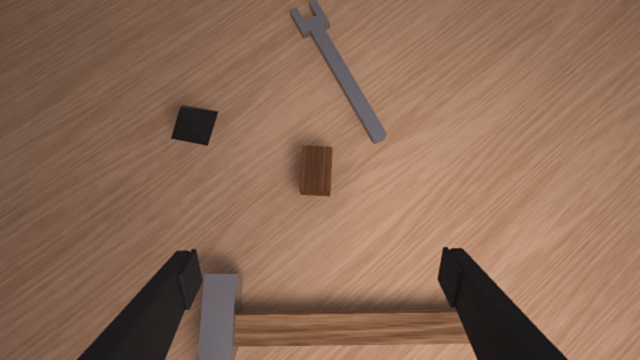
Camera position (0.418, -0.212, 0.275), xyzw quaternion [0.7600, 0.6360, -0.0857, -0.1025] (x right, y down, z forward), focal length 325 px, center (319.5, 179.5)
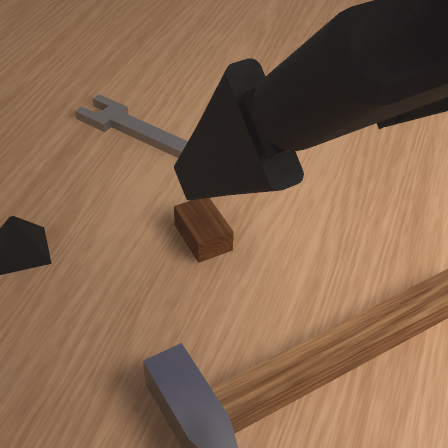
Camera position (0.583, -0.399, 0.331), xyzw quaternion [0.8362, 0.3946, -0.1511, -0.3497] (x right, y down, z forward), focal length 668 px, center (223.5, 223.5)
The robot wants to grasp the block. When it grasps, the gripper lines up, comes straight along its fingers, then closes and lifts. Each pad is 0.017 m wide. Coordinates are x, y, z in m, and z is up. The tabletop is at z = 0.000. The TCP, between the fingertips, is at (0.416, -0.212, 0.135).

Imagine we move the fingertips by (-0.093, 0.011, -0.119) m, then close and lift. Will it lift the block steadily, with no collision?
Yes

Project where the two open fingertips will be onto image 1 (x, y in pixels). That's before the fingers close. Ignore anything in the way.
(254, 152) and (372, 151)
